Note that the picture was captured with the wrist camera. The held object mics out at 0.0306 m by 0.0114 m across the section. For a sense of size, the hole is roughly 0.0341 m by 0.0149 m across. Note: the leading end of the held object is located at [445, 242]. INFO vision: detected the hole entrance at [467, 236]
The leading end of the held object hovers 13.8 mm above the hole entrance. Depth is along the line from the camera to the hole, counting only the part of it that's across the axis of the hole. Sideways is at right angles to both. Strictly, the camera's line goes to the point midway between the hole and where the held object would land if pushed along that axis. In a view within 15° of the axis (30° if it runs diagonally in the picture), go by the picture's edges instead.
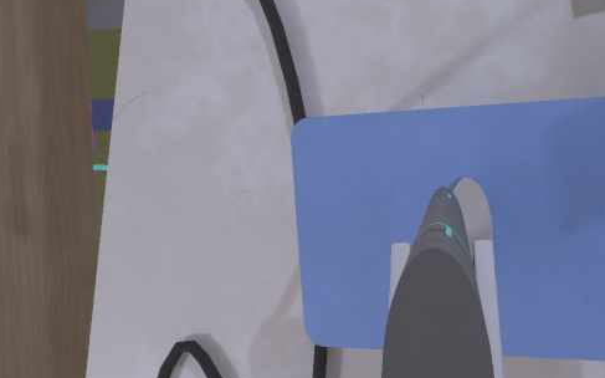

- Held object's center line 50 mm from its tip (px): [443, 277]
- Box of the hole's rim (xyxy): [443, 178, 492, 292]
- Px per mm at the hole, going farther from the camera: 3.3
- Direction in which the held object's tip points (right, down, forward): [0.02, -0.06, 1.00]
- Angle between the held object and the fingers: 47°
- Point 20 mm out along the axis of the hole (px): [447, 248]
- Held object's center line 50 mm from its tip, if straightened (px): [371, 284]
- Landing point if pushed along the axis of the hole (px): [459, 234]
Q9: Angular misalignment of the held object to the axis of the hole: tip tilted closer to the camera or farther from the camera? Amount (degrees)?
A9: Farther, 16°
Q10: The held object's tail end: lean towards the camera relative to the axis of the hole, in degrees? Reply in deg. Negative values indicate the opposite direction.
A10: +16
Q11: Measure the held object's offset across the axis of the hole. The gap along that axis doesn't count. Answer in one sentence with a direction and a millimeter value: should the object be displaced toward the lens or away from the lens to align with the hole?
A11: It should be displaced 1.9 mm toward the lens.
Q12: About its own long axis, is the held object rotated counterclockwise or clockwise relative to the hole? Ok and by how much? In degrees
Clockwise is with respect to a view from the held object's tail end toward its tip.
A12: Clockwise, 1°
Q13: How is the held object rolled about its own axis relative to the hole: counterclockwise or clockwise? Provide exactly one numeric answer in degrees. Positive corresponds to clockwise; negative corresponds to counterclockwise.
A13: +1
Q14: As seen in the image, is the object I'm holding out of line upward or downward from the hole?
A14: upward
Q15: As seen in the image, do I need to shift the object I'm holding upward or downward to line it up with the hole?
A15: downward
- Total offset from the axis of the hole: 2.5 mm
